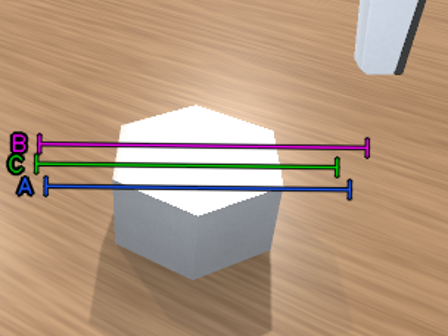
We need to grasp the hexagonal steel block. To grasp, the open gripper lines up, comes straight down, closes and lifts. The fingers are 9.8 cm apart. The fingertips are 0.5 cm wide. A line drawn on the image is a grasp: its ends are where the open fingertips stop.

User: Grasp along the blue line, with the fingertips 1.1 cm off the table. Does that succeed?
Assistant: Yes
